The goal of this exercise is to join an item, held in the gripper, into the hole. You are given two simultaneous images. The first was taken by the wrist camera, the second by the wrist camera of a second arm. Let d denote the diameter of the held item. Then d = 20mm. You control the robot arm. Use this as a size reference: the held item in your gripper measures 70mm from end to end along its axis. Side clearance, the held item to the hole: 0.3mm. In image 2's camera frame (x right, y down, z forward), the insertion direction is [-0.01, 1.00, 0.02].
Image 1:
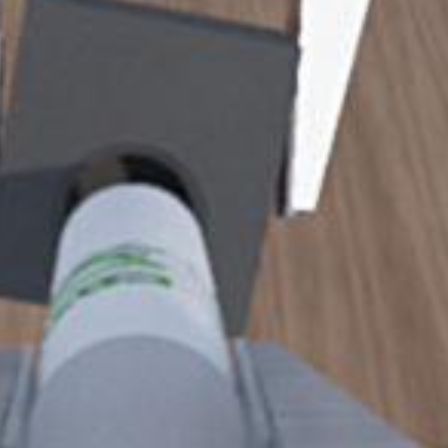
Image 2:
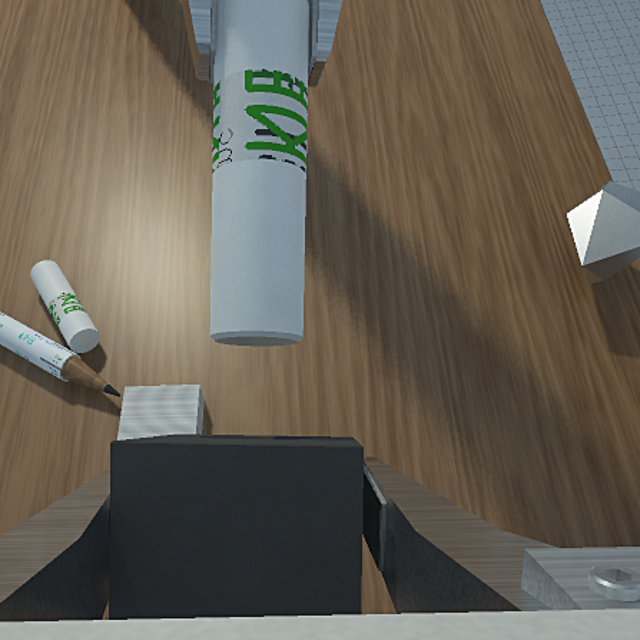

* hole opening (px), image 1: (128, 220)
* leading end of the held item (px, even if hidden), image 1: (131, 252)
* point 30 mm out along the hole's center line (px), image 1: (130, 268)
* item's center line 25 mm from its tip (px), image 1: (133, 301)
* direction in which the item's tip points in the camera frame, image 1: [-0.05, -0.24, 0.97]
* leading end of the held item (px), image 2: (256, 341)
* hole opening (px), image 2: (256, 437)
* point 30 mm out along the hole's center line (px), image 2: (258, 297)
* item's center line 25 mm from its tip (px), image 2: (258, 224)
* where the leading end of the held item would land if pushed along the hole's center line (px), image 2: (255, 437)
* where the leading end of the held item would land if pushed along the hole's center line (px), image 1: (130, 220)
